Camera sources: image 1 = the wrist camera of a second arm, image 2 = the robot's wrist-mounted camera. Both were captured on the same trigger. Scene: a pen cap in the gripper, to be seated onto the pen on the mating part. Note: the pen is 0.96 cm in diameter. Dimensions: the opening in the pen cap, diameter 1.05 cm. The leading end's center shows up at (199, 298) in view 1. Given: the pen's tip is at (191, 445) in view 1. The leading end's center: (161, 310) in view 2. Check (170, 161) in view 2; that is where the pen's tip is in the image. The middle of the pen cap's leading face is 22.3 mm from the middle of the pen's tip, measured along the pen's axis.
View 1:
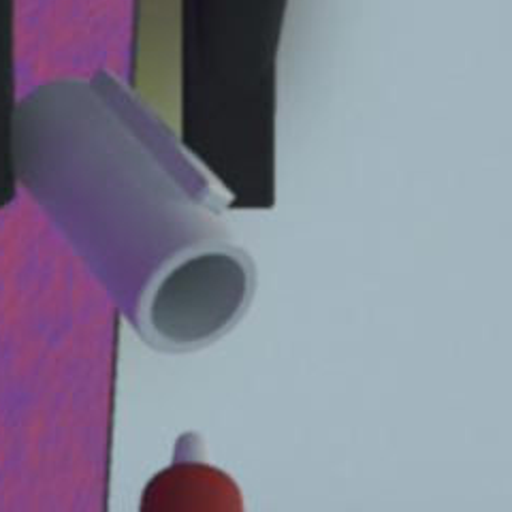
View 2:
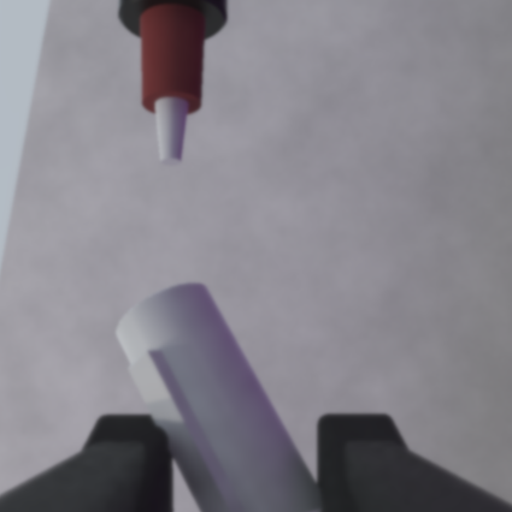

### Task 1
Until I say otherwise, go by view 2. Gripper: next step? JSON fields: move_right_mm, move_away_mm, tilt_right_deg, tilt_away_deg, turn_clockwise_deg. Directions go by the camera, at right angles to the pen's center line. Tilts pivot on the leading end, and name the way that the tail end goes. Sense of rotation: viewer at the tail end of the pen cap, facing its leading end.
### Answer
{"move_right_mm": 0.9, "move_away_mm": 2.2, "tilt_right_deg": -27, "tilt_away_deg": 12, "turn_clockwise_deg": 0}
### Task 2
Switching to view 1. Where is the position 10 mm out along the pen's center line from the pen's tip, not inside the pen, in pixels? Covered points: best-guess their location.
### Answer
(191, 384)
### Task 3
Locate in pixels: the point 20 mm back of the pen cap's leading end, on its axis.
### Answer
(111, 194)
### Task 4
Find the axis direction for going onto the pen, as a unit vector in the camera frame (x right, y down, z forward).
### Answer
[0.00, 0.48, -0.88]
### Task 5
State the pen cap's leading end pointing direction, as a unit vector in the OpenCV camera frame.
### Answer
[0.46, 0.55, -0.70]
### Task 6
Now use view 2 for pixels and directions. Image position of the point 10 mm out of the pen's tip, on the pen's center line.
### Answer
(170, 228)
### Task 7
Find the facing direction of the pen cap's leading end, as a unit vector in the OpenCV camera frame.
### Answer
[-0.46, -0.81, 0.35]
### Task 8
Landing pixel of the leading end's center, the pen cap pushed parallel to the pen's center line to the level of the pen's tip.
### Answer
(164, 156)
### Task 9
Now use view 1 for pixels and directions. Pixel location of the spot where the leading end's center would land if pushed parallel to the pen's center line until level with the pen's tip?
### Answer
(200, 423)
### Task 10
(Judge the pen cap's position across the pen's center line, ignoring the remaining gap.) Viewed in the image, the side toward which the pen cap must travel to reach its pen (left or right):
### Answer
Left
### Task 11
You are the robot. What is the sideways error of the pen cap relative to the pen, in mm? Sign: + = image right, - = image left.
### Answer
+1 mm
